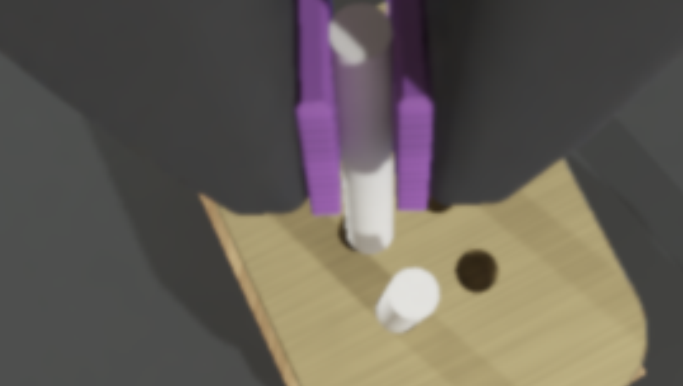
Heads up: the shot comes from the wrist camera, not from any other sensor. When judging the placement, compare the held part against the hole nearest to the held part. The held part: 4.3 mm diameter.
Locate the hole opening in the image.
x=359, y=229
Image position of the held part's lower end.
x=370, y=232
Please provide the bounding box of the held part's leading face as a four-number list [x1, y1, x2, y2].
[347, 210, 392, 253]
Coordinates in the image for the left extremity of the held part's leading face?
x=347, y=232
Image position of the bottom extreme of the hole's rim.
x=359, y=252
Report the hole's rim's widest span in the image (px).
44
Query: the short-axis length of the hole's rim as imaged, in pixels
43
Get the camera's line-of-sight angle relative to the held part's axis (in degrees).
19
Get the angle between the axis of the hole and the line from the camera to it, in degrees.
7
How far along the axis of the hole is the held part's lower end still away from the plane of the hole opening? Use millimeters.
Unclear when looking along the axis: probably 7 to 22 mm. A look from the side would help.
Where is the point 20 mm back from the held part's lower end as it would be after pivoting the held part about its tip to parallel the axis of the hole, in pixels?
x=377, y=204
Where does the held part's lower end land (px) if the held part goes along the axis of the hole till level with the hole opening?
x=365, y=249
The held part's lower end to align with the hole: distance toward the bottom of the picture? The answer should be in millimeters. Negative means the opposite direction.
-2
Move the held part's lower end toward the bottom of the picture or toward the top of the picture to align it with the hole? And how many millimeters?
2 mm up
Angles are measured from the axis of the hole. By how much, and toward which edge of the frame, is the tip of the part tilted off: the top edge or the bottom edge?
12° toward the bottom edge
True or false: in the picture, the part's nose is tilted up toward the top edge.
False
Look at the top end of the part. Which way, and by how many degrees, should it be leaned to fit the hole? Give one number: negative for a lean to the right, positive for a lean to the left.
-3°
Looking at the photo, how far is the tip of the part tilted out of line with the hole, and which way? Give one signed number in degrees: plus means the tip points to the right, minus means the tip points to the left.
3°
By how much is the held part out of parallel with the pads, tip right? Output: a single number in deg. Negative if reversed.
0
